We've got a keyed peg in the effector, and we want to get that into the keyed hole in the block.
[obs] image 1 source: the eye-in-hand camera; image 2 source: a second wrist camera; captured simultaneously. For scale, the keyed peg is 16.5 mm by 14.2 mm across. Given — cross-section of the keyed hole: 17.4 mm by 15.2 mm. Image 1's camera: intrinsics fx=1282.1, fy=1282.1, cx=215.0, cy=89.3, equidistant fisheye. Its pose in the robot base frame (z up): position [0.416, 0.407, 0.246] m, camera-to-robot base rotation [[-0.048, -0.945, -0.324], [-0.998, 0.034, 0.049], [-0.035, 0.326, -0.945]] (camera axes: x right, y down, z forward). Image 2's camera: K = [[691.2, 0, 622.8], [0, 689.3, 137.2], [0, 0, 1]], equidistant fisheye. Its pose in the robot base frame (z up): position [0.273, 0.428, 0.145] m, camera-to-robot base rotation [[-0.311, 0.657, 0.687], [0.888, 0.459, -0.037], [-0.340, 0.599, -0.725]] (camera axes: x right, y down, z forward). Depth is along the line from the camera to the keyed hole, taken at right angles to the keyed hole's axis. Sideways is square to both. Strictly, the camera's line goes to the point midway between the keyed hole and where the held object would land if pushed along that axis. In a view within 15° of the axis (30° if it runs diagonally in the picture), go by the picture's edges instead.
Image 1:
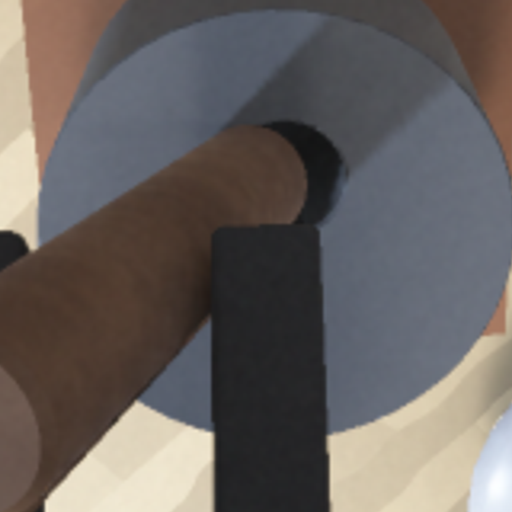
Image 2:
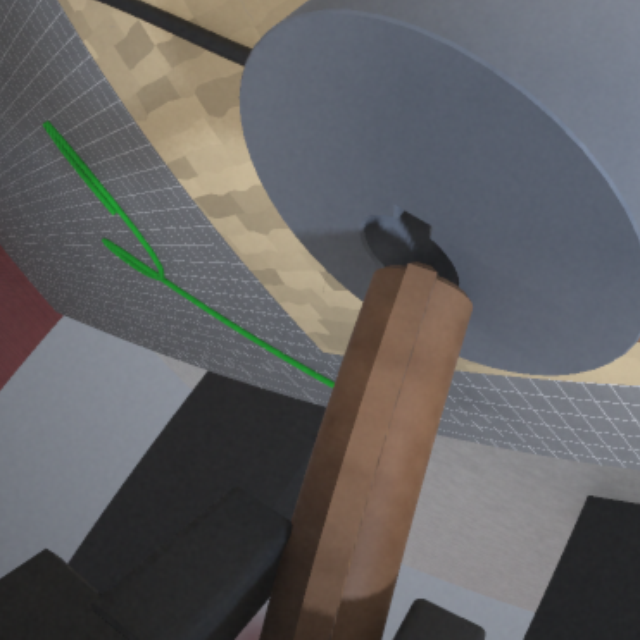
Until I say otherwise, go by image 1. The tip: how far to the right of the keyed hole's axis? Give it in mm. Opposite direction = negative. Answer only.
-4.0

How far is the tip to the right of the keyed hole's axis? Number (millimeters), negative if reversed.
-4.0

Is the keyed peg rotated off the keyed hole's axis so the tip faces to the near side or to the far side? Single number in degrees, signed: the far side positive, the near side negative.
11

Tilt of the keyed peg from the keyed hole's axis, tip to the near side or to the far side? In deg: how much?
11° to the far side

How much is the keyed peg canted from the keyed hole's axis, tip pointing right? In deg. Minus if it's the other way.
13

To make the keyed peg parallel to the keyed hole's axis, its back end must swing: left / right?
Right
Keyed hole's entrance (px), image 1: (283, 180)
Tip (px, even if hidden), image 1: (251, 181)
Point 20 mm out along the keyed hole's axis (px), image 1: (286, 251)
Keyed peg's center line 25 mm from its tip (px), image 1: (193, 230)
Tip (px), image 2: (424, 286)
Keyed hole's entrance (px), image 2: (407, 258)
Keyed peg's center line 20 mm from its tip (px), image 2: (379, 426)
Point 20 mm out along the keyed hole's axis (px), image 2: (326, 371)
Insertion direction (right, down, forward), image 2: [0.34, -0.60, 0.73]
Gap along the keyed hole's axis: 2.0 mm
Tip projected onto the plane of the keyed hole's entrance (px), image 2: (432, 276)
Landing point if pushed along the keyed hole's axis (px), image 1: (251, 174)

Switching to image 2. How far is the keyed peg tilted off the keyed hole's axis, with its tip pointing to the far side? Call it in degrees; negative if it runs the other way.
-8
